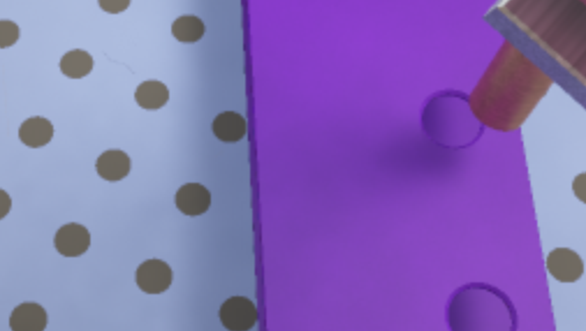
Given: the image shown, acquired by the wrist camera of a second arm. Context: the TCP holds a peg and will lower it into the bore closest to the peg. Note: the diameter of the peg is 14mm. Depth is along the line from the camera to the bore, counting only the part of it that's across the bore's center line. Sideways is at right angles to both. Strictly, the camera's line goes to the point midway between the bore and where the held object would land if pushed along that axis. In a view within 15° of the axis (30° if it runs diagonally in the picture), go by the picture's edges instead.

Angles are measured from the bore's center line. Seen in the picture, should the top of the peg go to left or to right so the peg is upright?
left

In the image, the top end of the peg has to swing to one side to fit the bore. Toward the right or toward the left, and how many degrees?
Toward the left, 3.1°

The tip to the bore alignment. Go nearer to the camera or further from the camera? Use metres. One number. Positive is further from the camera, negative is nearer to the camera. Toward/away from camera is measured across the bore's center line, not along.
+0.002

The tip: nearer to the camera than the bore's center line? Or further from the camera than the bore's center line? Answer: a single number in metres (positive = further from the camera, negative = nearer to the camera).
-0.002

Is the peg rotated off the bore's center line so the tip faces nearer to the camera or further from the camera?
Nearer

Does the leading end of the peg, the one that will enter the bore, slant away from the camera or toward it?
toward
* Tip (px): (497,107)
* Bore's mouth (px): (452,118)
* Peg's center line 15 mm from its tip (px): (525,66)
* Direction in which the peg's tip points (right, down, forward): [-0.17, 0.55, 0.82]
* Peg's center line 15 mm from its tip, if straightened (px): (516,75)
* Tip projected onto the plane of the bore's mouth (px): (477,140)
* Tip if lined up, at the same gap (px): (469,84)
